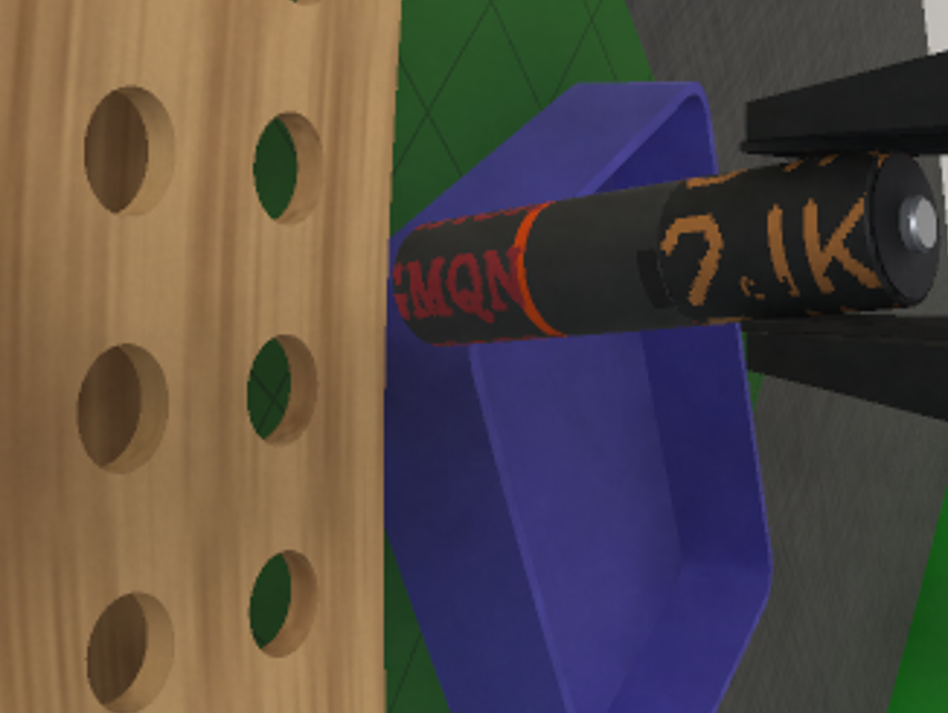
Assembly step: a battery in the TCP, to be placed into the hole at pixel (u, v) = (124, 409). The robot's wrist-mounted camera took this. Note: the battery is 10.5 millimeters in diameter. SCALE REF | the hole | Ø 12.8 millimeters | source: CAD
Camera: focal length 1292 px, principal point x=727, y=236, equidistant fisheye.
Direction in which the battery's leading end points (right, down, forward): [-0.82, 0.11, 0.56]

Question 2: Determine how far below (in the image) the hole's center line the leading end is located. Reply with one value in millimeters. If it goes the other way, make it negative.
-14.3

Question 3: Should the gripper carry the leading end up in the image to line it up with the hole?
No
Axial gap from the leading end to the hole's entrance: 34.7 mm
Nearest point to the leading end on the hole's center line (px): x=411, y=453

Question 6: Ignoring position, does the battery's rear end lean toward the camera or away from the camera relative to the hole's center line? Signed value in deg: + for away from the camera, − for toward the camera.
-15

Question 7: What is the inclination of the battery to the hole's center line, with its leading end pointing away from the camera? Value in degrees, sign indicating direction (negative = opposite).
15
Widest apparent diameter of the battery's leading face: 119 px
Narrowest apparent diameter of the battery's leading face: 86 px

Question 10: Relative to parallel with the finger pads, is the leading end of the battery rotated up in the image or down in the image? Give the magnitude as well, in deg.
Down, 6°
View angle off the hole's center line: 44°

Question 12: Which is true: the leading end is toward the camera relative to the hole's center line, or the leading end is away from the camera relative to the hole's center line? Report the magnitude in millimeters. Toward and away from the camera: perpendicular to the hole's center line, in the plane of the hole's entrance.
Away, 1.6 mm
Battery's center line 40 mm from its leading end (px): x=854, y=232
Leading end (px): x=436, y=284
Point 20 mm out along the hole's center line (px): x=276, y=433
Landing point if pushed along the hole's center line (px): x=150, y=266
